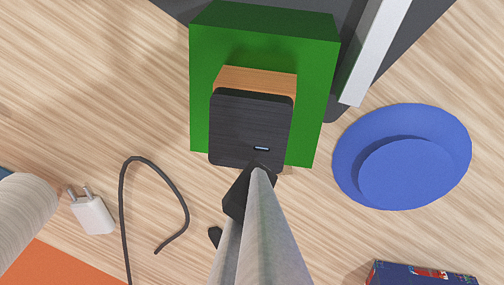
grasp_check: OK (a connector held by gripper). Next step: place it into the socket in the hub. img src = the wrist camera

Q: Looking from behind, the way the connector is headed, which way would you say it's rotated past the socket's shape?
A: Clockwise.

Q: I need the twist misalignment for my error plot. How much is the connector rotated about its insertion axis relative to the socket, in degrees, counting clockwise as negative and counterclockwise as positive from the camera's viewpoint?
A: -25.1°

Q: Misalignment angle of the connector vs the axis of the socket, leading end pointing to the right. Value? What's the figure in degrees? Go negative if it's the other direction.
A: +7.6

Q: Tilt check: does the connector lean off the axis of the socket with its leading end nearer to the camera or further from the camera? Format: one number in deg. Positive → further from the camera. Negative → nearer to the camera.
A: +16.8

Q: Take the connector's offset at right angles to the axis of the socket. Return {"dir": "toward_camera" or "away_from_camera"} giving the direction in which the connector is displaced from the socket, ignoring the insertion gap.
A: {"dir": "toward_camera"}

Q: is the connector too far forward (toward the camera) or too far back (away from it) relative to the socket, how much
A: too far forward, 2.0 mm

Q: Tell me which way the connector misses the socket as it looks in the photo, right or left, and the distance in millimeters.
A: Right, 2.6 millimeters

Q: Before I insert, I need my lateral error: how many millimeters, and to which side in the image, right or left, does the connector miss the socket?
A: 2.6 mm, right
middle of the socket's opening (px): (261, 149)
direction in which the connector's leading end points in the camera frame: [0.21, -0.25, 0.94]
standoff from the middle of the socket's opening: 17.8 mm
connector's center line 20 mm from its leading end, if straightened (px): (259, 197)
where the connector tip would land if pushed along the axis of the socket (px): (267, 146)
